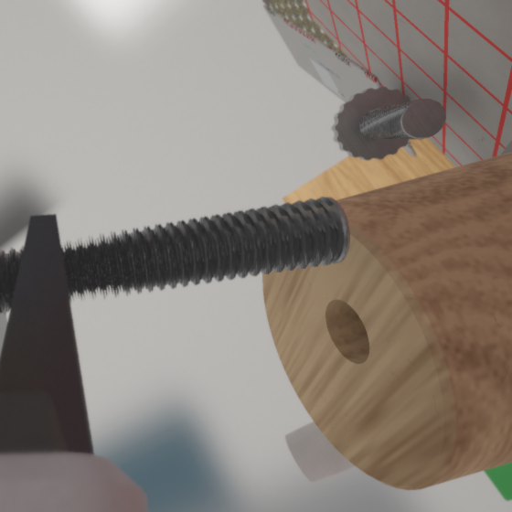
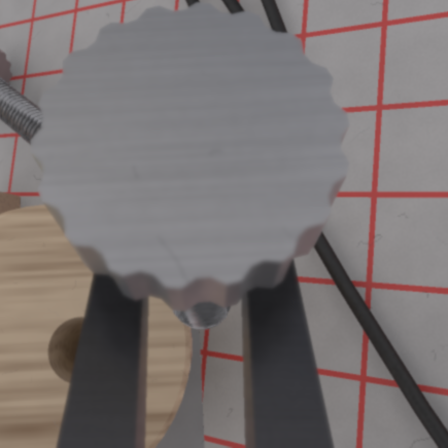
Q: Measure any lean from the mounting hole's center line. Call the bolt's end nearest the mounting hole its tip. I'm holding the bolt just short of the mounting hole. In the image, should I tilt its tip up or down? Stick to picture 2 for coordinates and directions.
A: Up

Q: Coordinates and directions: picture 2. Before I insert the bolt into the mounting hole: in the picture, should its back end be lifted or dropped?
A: Dropped

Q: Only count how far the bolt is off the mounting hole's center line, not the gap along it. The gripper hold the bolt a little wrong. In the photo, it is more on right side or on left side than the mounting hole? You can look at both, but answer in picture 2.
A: Right side

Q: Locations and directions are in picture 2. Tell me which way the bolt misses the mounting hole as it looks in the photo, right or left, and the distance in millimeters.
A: Right, 32 millimeters

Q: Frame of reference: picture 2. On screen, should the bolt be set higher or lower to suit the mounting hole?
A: lower
